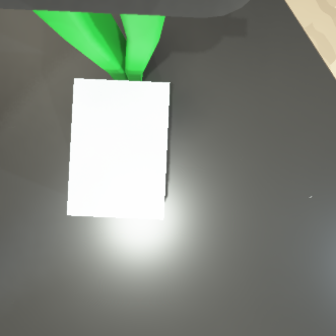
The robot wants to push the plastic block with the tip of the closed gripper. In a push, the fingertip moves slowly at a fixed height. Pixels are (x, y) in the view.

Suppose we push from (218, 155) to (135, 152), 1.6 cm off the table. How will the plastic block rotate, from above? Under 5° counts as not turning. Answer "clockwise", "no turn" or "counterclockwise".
no turn
